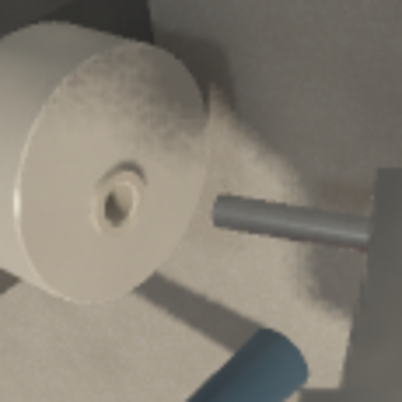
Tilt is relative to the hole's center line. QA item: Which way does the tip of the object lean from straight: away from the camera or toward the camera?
The tip leans 10° toward the camera.

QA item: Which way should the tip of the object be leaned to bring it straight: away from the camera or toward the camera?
The tip should be leaned 10° away from the camera.

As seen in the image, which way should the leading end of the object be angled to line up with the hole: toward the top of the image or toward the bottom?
top

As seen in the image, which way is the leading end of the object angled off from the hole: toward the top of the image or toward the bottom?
bottom

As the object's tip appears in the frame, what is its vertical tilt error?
Tip tilted down

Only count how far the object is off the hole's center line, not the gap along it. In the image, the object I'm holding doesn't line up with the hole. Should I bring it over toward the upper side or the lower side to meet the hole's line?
lower

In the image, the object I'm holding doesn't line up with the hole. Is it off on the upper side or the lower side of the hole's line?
upper

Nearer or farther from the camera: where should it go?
nearer

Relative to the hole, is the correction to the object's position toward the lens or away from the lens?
Toward the lens
